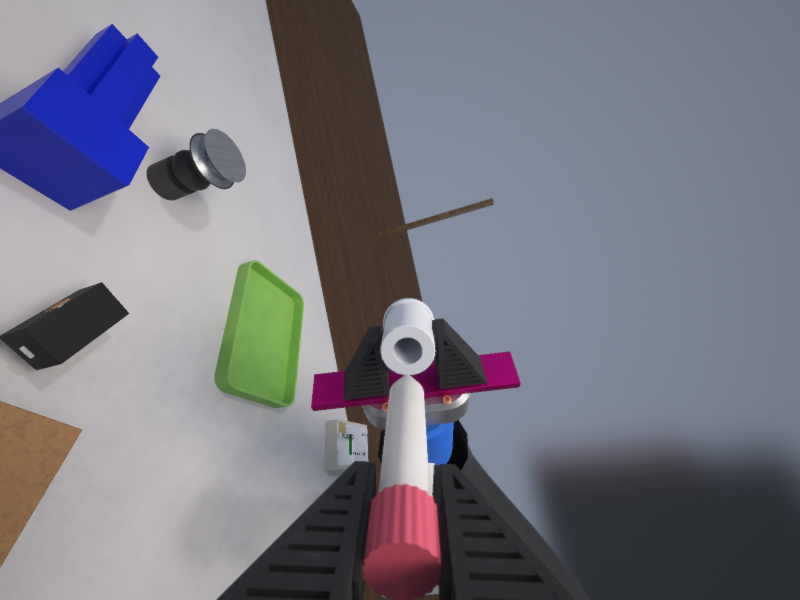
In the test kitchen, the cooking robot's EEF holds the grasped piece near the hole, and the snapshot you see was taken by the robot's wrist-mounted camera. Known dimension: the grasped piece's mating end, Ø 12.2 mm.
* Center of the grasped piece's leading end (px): [407, 378]
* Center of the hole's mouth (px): [407, 351]
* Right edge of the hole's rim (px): [422, 351]
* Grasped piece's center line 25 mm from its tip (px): [406, 418]
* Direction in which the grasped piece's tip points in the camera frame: [0.03, -0.29, 0.96]
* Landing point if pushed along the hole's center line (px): [407, 350]
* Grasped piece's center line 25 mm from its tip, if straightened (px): [406, 417]
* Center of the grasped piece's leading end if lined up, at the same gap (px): [407, 378]
